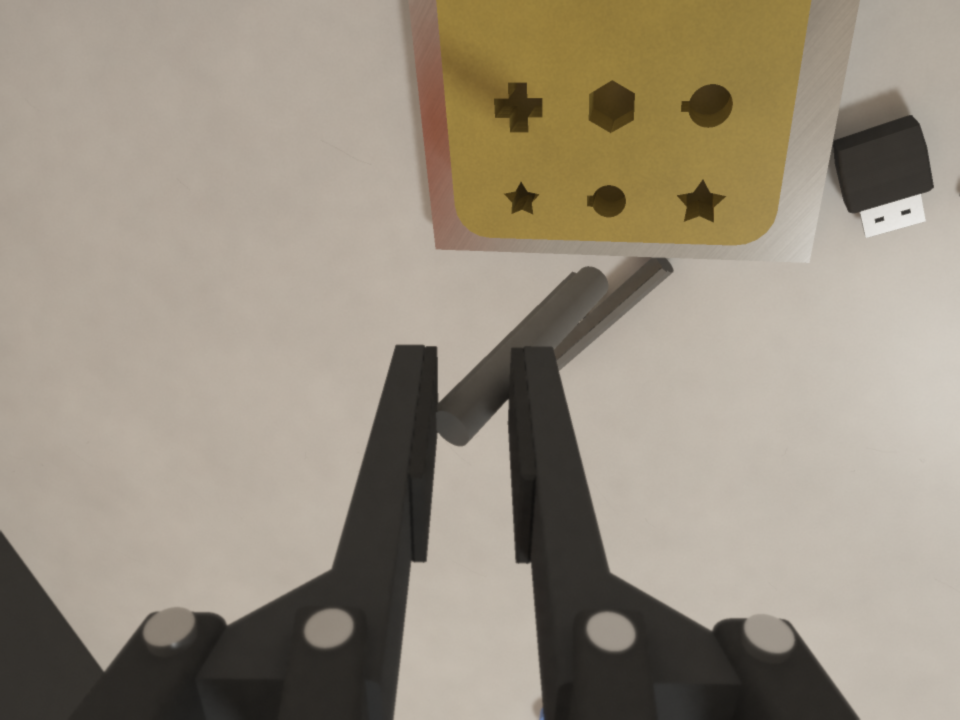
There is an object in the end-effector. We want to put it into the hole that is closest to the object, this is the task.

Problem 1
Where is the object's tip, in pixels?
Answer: (592, 281)

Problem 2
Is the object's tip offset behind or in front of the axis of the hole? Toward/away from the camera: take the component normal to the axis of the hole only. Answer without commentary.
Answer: behind

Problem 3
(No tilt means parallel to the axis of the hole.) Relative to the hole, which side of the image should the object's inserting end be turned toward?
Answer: Left

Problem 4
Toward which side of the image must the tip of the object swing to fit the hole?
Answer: Left

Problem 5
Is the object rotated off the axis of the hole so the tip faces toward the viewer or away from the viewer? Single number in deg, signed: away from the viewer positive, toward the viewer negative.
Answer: -9

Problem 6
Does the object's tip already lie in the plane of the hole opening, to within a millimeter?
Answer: no

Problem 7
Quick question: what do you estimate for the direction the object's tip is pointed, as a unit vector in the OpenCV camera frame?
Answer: [0.56, -0.55, 0.63]

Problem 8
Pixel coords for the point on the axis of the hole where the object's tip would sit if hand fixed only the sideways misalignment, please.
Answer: (593, 267)

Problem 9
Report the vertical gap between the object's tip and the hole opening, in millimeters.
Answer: 37 mm

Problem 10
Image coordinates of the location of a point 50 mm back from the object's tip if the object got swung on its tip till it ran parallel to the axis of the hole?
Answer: (559, 429)

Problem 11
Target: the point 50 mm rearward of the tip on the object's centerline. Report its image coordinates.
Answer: (454, 425)

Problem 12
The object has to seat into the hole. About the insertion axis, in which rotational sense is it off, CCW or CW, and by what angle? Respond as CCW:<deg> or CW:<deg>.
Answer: CW:4

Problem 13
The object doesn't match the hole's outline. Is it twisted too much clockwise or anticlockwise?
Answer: clockwise

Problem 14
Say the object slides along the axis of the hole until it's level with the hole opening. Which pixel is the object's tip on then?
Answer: (607, 214)

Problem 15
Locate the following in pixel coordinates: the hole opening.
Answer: (608, 201)
